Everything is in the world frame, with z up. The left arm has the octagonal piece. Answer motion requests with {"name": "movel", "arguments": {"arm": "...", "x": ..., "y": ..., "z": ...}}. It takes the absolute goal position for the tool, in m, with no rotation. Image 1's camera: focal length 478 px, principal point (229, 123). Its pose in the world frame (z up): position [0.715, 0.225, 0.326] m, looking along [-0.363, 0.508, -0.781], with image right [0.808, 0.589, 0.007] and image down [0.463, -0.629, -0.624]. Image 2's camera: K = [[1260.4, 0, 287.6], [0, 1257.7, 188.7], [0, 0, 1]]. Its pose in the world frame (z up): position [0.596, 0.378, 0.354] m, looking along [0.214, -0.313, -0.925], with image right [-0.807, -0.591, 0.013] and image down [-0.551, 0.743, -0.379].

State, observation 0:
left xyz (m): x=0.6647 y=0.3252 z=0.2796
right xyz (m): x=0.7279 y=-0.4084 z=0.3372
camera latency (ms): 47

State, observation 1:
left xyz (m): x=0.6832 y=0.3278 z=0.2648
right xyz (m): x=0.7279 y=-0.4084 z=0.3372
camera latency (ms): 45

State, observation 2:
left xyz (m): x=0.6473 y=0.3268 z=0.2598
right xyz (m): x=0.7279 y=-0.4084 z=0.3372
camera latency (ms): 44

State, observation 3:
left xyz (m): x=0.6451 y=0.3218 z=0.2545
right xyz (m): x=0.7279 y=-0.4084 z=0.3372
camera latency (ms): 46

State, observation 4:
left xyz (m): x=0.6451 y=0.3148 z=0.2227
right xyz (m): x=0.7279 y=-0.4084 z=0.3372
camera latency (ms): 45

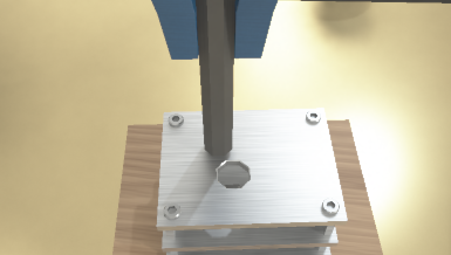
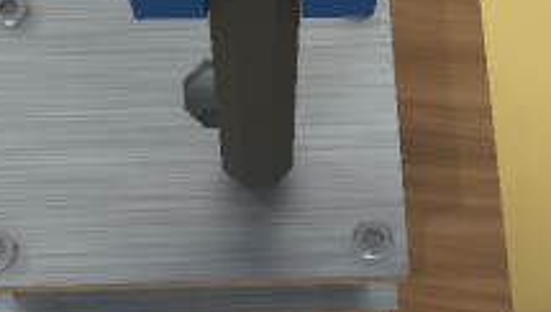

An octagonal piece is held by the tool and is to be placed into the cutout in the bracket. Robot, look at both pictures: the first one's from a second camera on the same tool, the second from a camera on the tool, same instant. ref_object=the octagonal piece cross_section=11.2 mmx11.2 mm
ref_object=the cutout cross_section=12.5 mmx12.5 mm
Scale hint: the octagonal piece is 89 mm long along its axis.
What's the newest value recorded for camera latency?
45 ms
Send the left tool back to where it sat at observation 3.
{"name": "movel", "arguments": {"arm": "left", "x": 0.6451, "y": 0.3218, "z": 0.2545}}
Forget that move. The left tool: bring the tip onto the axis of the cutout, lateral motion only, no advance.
{"name": "movel", "arguments": {"arm": "left", "x": 0.6572, "y": 0.3084, "z": 0.2227}}
